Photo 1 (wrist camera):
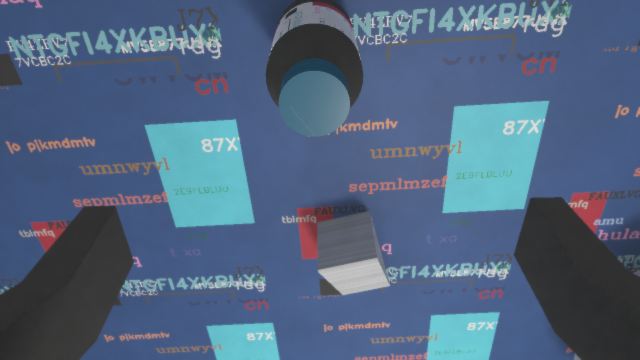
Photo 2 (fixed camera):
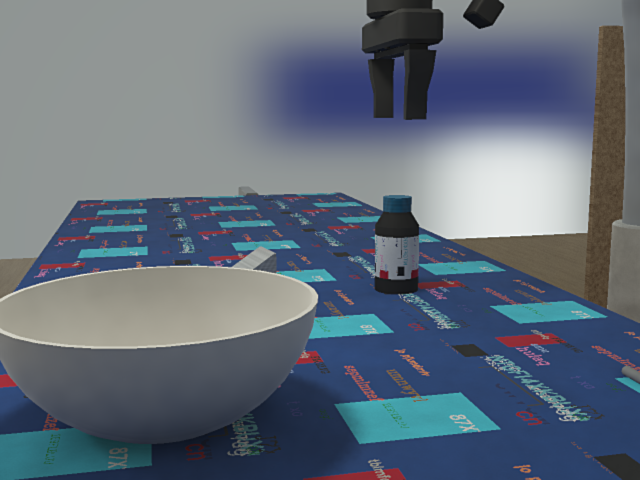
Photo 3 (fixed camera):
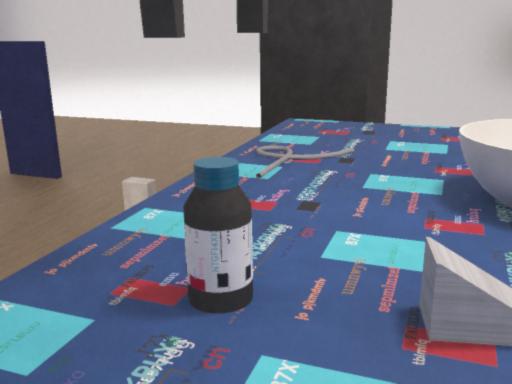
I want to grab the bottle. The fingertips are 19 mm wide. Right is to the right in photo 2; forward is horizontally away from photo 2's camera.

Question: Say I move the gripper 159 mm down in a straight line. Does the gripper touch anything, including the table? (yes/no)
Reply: yes
